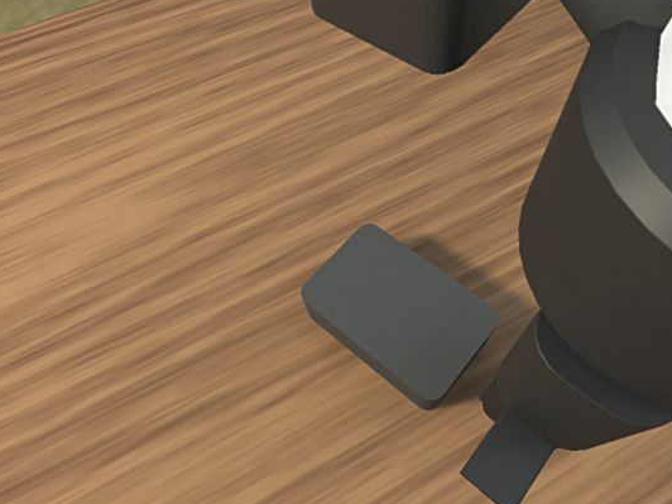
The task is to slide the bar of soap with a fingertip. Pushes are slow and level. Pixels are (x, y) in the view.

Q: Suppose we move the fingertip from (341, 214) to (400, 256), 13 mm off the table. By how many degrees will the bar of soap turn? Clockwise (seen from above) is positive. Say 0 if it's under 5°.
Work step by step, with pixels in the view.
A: In the view, it goes mostly right.
The center of mass is at (397, 313).
The push's line passes above the center of mass.
Pushing right, above the center of mass, turns it clockwise.
Answer: 17
